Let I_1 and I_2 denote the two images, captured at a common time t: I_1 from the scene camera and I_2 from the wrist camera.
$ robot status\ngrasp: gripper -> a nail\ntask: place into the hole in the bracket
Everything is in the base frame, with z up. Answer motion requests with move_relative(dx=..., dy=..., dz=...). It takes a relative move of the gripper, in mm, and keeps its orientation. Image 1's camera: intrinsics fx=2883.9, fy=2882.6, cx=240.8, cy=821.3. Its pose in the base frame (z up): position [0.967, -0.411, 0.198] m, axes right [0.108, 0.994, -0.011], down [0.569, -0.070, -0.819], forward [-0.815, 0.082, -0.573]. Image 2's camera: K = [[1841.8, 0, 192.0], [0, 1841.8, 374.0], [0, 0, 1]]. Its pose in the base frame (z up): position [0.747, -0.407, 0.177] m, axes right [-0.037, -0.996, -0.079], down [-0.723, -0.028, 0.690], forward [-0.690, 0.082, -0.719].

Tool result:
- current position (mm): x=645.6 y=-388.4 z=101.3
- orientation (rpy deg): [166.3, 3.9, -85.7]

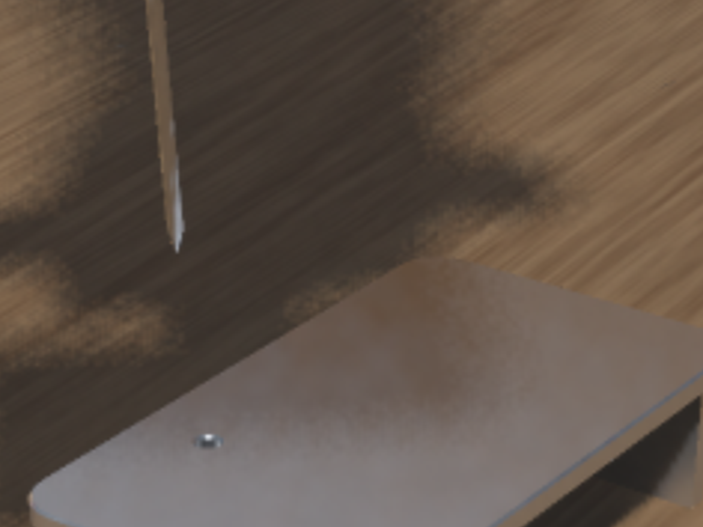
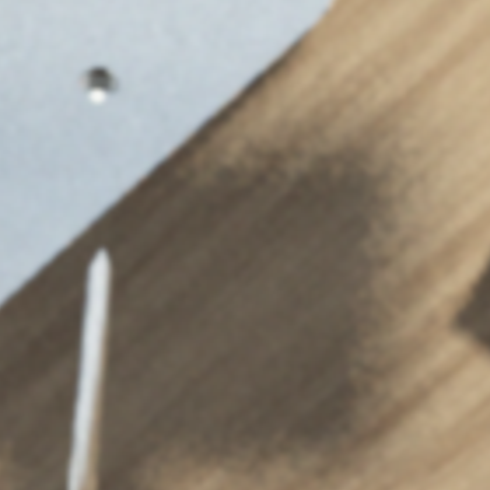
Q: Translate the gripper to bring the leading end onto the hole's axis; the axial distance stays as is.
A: move_relative(dx=-0.5, dy=3.3, dz=0.0)
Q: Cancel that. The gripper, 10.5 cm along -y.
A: move_relative(dx=0.0, dy=-105.0, dz=0.0)
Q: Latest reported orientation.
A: [166.3, 3.9, -85.7]
